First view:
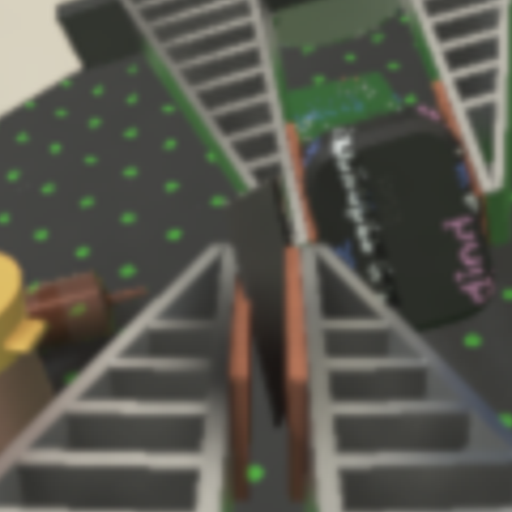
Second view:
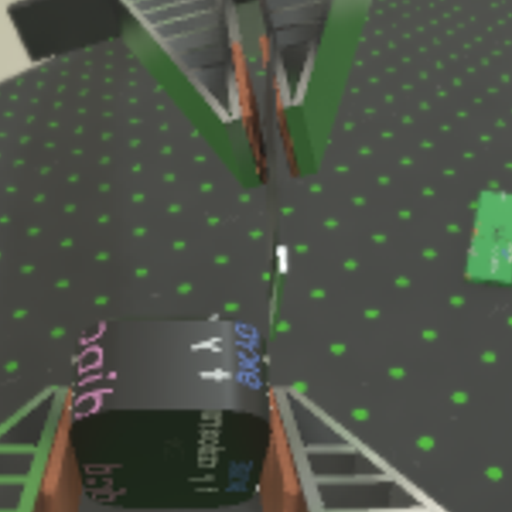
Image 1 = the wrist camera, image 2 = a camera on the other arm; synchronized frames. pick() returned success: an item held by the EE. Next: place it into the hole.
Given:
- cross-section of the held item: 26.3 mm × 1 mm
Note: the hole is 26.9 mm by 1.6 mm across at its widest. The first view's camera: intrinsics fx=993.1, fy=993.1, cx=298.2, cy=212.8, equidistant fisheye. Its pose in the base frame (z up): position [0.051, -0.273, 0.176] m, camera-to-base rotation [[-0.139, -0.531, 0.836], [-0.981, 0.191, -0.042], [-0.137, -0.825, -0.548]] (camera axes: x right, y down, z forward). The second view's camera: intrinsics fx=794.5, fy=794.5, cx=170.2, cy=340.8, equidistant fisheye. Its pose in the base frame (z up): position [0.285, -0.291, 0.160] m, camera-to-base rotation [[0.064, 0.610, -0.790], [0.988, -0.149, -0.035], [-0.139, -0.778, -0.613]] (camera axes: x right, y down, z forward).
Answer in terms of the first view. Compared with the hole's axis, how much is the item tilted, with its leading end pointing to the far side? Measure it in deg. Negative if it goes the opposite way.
8.4
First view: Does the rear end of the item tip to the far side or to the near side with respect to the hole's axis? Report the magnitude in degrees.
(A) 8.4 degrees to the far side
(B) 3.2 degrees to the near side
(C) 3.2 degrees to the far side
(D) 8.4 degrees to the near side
D
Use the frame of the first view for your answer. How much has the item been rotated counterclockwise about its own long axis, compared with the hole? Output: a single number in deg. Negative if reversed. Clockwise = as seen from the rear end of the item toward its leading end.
-3.1
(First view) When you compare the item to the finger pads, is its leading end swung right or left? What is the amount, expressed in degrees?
7.1 degrees right
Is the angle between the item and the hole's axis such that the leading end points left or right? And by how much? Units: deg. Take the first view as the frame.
3.7 degrees right
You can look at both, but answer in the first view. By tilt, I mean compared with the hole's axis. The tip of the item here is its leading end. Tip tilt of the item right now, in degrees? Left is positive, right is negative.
-3.7°
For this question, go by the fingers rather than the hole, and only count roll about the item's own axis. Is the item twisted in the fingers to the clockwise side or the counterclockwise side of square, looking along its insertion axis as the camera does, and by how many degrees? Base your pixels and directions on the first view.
the counterclockwise side, 13.1 degrees
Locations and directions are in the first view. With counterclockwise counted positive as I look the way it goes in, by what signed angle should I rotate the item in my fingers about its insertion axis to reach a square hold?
-13.1°
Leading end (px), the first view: [294, 255]
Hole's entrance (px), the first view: [375, 238]
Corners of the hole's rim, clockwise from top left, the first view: [349, 164], [358, 162], [400, 308], [391, 310]
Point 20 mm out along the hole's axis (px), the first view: [382, 273]
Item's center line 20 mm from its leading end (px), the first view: [280, 275]
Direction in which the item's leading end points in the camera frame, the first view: [0.09, -0.10, 0.99]
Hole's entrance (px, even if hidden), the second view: [197, 371]
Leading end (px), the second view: [277, 309]
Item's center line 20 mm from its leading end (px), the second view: [273, 206]
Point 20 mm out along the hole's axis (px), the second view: [195, 271]
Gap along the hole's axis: 10 mm
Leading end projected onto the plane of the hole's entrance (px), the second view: [281, 359]
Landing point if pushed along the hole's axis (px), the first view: [296, 239]
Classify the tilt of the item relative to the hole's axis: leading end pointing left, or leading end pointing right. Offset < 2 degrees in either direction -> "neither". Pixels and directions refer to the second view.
Left
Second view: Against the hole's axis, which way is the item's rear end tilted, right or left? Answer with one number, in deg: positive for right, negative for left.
2.6
